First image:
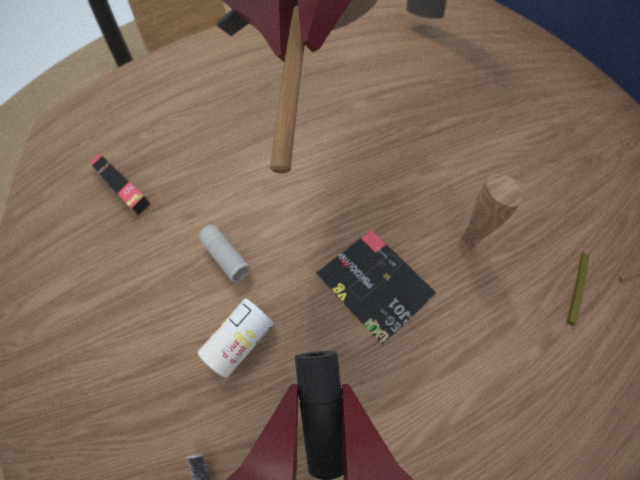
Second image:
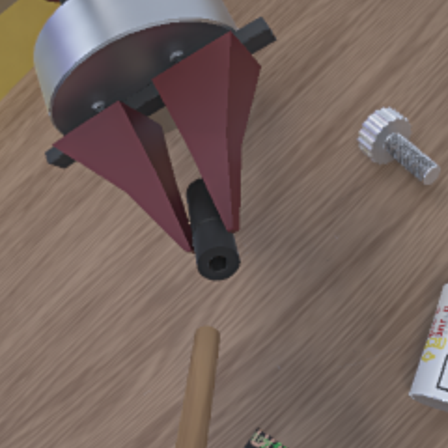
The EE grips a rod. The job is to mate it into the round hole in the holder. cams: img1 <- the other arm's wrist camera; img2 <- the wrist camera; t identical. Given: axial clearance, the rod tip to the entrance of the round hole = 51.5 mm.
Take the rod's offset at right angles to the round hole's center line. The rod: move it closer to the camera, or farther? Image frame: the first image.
Farther
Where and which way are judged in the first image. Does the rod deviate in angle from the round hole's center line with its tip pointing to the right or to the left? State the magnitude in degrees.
left, 9 degrees
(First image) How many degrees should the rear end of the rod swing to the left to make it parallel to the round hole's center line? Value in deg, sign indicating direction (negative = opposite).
9
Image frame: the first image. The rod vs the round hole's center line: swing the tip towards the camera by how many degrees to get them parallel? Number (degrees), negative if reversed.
8
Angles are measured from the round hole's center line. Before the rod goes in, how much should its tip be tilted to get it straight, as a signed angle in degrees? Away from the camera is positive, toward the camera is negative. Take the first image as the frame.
-8°
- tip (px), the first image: (280, 171)
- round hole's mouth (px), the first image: (316, 354)
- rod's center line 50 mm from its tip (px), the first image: (297, 34)
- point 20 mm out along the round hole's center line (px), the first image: (310, 292)
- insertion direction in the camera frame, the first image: [0.10, 0.97, -0.22]
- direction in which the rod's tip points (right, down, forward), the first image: [-0.07, 0.99, -0.10]
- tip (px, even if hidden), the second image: (207, 332)
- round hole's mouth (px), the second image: (218, 264)
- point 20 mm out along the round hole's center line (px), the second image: (227, 307)
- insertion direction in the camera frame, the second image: [-0.06, -0.54, 0.84]
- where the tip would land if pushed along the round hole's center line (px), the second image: (188, 205)
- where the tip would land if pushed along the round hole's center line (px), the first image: (296, 370)
